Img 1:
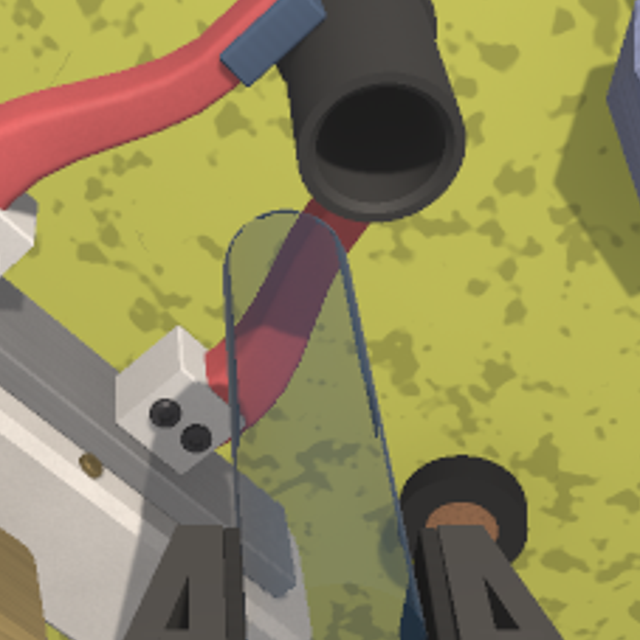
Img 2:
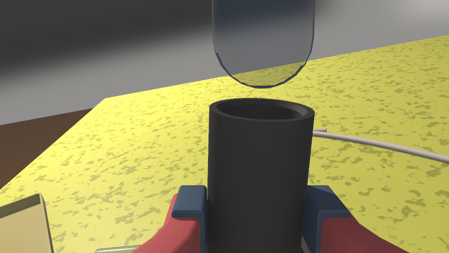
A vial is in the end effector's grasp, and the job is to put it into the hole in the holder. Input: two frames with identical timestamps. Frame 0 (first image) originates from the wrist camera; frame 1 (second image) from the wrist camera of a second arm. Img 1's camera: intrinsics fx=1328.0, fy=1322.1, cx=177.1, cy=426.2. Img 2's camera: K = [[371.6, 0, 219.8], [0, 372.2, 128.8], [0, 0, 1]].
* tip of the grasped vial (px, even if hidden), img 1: [281, 243]
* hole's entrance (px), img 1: [381, 150]
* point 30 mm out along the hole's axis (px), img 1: [409, 268]
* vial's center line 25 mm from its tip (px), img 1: [293, 337]
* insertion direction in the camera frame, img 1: [0.00, -0.65, 0.76]
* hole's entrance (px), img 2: [261, 108]
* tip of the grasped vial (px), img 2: [262, 87]
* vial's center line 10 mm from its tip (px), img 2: [262, 29]
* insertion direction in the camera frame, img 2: [-0.03, 0.96, 0.28]
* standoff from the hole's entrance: 8 mm
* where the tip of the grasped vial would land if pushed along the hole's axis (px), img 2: [260, 129]
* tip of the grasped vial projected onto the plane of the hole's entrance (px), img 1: [278, 214]

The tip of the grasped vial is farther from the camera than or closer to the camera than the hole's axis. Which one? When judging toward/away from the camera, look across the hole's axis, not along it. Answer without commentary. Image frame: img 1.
farther

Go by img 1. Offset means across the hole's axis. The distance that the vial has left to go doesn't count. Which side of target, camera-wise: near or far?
Far.

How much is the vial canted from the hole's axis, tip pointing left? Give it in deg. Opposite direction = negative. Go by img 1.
+0.9

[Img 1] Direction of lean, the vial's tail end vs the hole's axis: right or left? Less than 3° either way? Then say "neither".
neither

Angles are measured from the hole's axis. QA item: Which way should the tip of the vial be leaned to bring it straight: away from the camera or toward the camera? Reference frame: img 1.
The tip should be leaned 4.1° toward the camera.

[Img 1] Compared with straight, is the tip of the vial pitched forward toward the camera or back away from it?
The tip is pitched back away from the camera.

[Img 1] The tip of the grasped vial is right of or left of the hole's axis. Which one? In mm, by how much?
16 mm left

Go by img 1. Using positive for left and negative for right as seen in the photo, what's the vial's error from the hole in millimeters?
+16 mm
